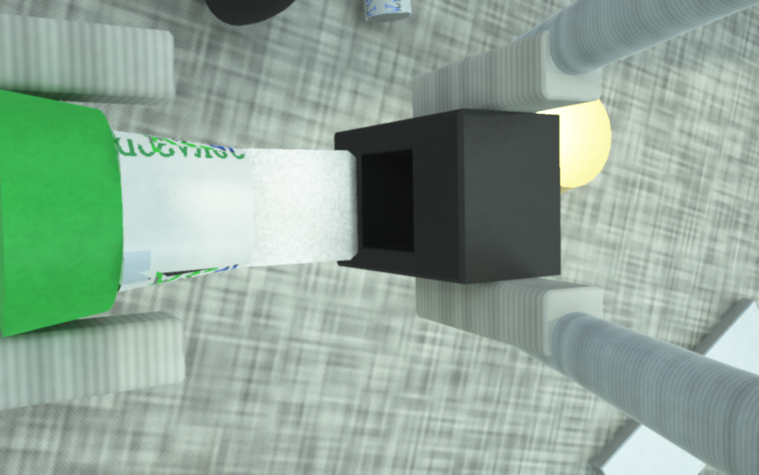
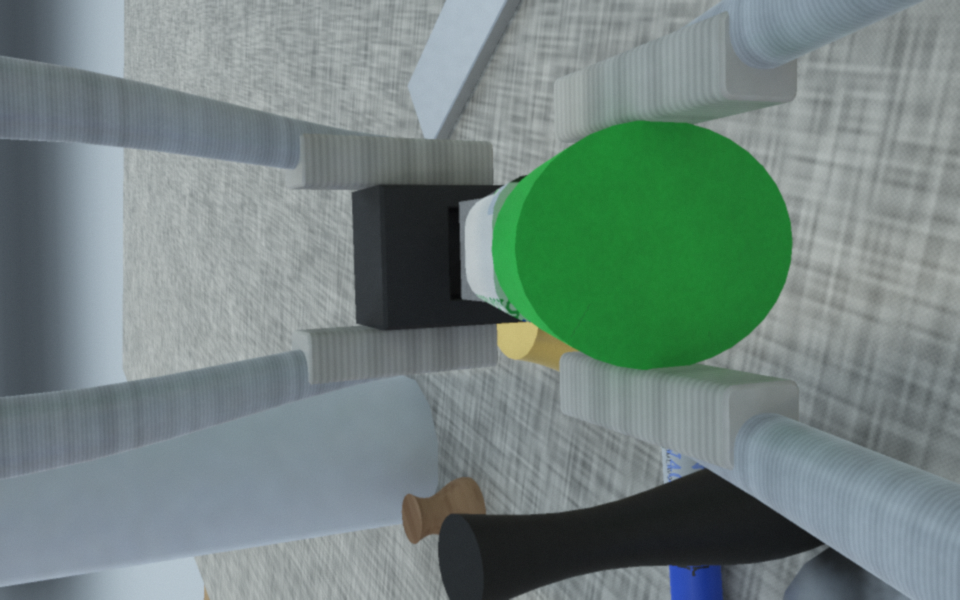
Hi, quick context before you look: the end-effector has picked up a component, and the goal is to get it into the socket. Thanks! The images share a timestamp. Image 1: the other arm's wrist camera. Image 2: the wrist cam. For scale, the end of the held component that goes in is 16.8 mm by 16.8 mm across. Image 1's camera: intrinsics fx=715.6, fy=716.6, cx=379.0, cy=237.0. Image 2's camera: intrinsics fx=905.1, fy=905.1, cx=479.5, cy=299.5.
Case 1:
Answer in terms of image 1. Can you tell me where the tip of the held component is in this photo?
(335, 205)

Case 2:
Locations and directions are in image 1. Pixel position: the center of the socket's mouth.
(385, 201)

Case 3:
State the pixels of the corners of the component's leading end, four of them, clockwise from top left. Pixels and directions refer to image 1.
(315, 162), (355, 157), (357, 252), (317, 247)

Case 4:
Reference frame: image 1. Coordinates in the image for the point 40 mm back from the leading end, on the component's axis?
(75, 211)

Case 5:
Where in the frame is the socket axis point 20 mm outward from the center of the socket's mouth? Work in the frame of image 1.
(281, 203)

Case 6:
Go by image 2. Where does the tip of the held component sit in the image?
(499, 249)

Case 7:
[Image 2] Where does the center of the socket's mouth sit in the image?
(492, 252)

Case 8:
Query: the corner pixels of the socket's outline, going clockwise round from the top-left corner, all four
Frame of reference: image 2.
(448, 207), (532, 207), (533, 295), (451, 299)

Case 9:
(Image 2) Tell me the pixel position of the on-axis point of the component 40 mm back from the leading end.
(622, 246)

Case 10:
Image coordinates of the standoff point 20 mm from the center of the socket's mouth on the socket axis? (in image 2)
(537, 251)

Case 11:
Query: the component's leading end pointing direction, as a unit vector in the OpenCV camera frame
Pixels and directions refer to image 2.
[-0.41, -0.04, 0.91]

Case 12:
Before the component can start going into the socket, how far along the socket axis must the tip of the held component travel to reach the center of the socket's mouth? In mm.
11.9 mm

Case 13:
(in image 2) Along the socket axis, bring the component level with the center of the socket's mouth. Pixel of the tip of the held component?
(474, 250)

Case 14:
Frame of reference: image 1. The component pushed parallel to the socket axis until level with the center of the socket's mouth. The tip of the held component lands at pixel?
(396, 203)

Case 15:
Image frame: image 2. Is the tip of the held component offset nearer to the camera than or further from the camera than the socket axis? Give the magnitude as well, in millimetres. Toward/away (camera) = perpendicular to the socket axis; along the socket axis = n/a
Nearer, 3.6 mm

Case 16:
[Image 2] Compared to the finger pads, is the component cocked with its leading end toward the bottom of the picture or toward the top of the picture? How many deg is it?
0°

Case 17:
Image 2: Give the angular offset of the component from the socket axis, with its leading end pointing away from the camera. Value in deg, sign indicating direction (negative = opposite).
-2

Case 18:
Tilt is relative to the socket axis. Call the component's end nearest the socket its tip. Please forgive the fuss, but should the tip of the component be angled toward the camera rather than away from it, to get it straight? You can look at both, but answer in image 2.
No
